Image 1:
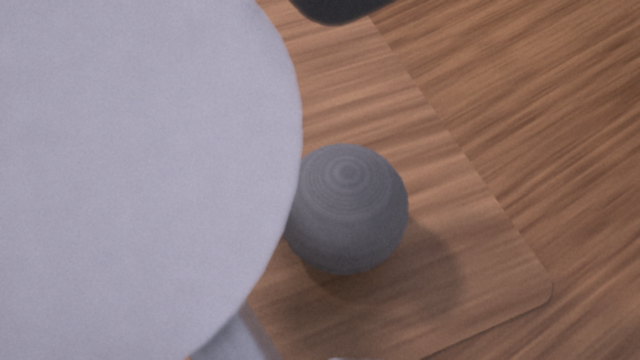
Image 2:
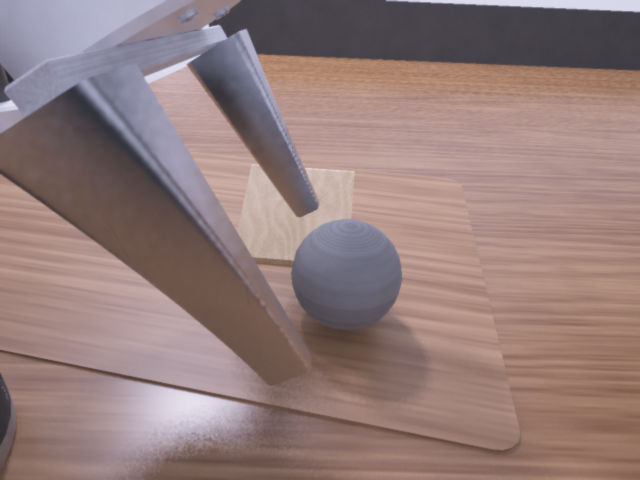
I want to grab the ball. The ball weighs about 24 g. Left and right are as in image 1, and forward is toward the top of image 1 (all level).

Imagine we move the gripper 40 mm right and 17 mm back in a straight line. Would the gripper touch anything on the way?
Yes
